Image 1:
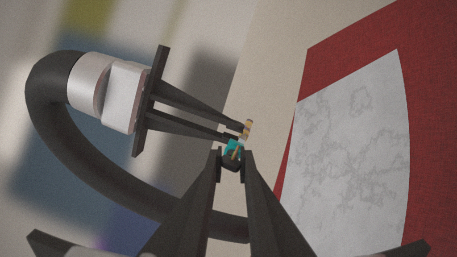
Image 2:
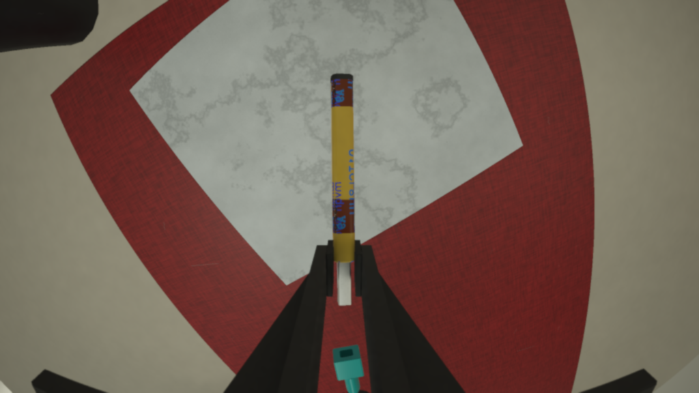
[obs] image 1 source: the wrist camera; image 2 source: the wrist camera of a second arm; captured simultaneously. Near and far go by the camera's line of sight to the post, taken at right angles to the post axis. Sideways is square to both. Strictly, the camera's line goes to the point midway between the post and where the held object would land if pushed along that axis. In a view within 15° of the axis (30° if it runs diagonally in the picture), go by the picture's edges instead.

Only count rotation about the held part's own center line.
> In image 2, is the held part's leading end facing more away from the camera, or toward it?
toward

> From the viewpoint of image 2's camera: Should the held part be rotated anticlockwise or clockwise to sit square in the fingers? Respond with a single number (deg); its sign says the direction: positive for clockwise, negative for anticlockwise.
23
